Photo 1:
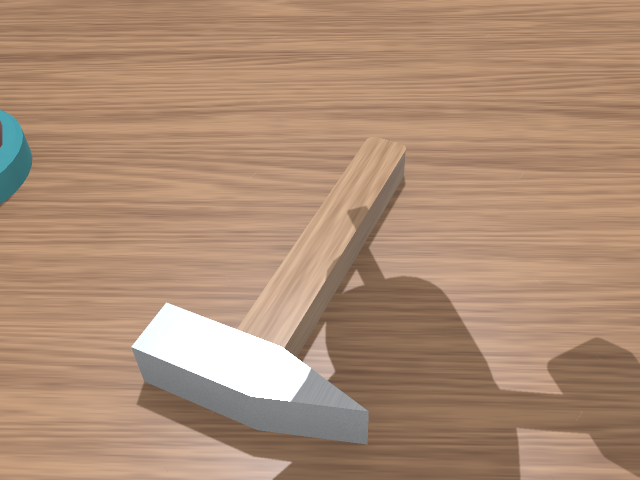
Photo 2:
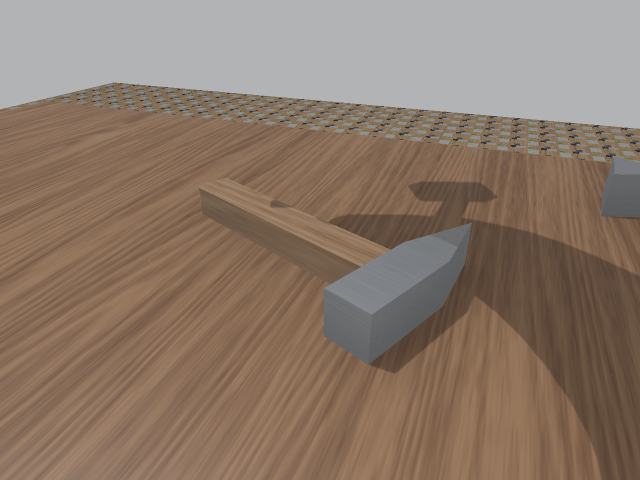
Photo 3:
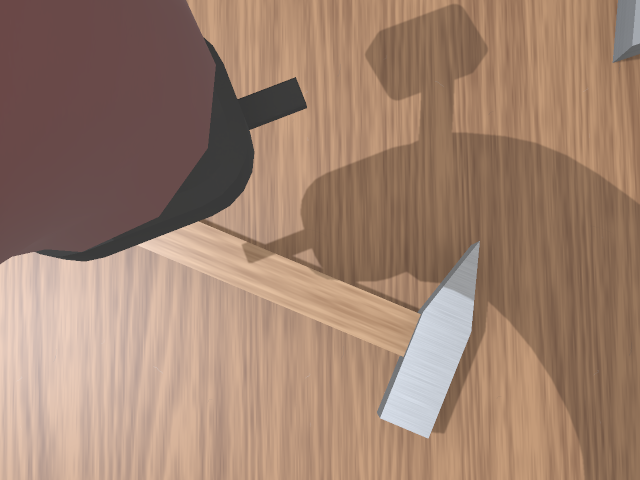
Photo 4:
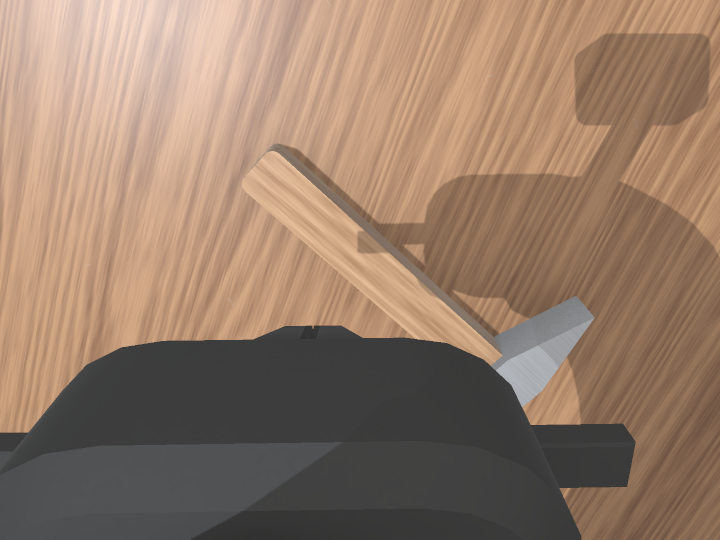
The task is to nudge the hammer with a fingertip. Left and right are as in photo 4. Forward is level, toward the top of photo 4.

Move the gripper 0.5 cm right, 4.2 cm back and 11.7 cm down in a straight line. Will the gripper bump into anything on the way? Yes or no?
No
